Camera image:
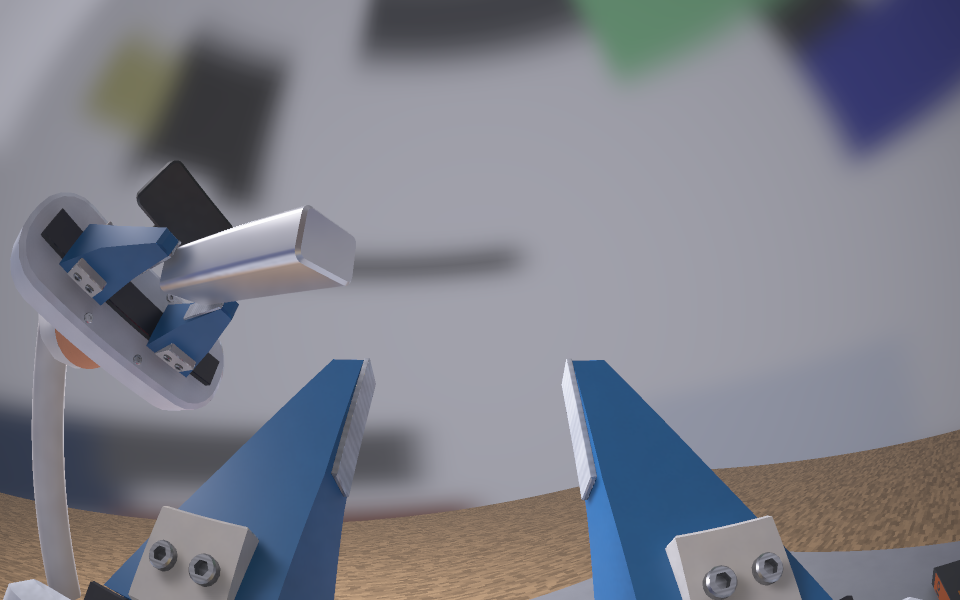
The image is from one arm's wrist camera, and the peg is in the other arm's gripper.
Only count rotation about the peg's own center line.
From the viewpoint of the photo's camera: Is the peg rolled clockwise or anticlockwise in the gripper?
Anticlockwise
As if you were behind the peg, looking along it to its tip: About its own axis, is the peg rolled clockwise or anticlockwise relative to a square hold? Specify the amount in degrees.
Clockwise, 24°
